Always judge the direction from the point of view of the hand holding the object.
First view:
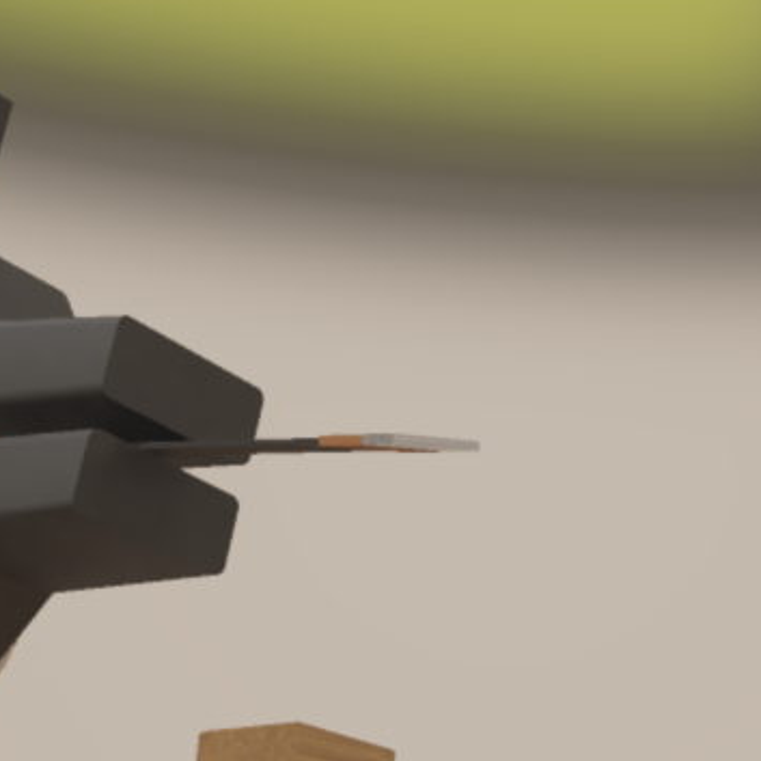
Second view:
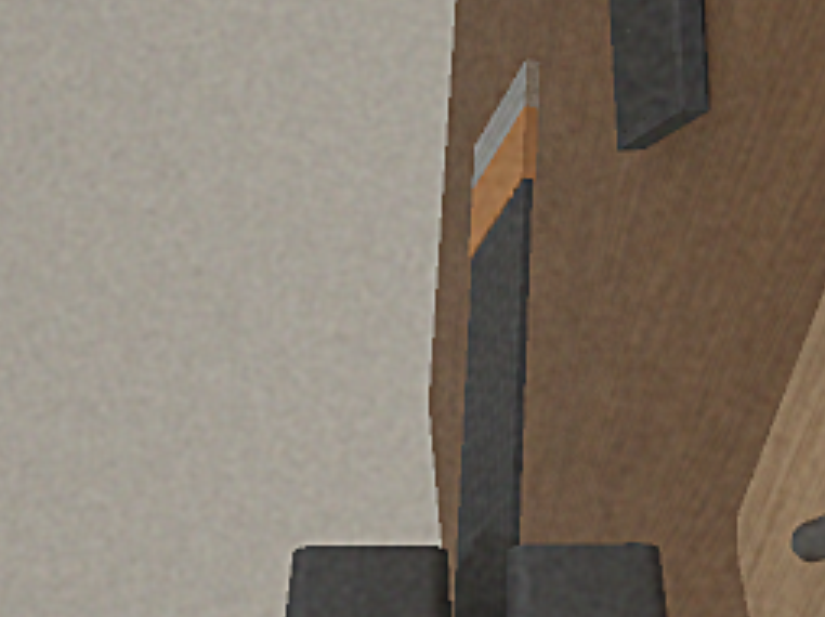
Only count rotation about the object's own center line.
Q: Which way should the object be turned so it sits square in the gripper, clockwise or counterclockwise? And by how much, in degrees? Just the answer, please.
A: counterclockwise, 17 degrees
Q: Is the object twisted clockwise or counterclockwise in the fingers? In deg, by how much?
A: clockwise, 17 degrees
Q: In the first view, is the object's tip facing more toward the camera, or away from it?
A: toward
